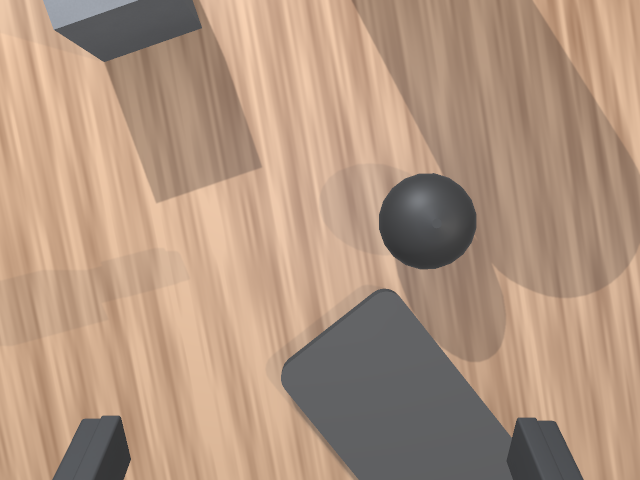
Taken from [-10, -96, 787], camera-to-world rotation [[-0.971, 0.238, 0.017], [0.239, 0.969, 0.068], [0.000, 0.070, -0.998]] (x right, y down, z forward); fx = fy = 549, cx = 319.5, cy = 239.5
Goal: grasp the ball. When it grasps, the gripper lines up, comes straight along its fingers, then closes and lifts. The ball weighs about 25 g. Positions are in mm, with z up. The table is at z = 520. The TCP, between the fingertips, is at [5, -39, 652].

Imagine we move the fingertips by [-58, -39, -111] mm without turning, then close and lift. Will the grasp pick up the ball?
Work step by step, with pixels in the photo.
Open fingertips: [315, 219] and [532, 220]
Their height above the table: 21 mm
Way in: clear.
The fingers overlap it by 22 mm from their tips.
Width at the pads: 42 mm
Once gripped, the pads press on it head-on.
Weight: about 25 g
Center of mass: [426, 221]
The pads can hold that.
Answer: Yes
